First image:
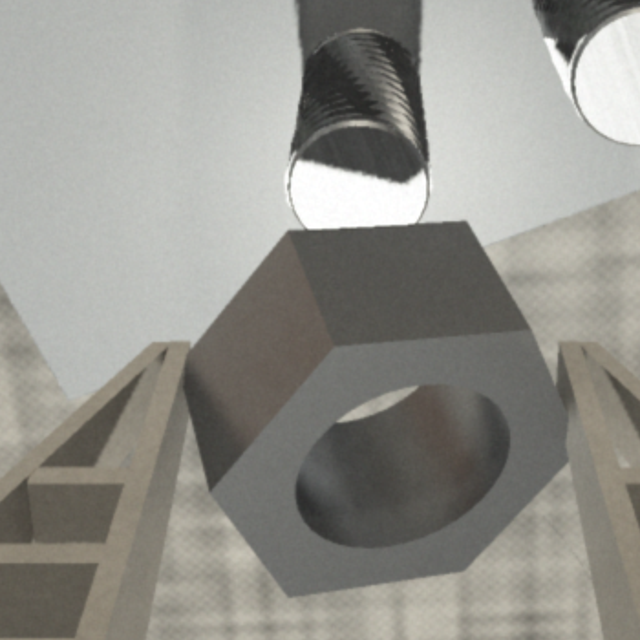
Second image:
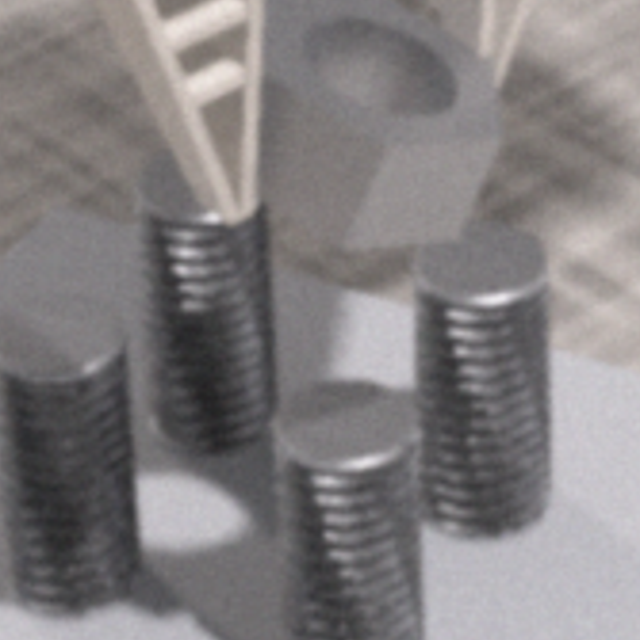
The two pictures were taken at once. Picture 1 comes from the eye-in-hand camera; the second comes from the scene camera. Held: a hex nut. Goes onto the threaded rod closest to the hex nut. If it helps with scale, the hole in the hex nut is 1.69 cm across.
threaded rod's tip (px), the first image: (358, 188)
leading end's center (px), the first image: (354, 347)
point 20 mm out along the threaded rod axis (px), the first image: (356, 275)
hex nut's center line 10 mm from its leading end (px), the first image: (390, 434)
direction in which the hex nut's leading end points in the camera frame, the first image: [-0.29, -0.52, 0.80]
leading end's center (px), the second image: (337, 170)
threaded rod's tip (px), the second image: (346, 419)
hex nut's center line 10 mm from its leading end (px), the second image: (369, 94)
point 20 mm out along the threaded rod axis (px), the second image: (340, 270)
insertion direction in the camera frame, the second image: [0.00, 0.85, 0.52]
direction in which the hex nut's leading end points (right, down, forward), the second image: [-0.36, 0.82, 0.45]
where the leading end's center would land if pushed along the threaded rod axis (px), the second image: (346, 419)
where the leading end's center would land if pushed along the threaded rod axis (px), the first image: (358, 188)
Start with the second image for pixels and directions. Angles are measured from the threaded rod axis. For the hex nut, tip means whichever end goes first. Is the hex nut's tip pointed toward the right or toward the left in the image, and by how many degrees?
Toward the left, 21°
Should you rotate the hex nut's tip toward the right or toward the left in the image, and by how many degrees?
Toward the right, 21°
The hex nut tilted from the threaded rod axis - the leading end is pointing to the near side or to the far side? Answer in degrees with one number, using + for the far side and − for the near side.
-1
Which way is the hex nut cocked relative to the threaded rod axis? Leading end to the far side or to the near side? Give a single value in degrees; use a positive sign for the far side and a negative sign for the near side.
-1
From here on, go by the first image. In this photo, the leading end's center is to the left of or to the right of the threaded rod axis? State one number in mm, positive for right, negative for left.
0
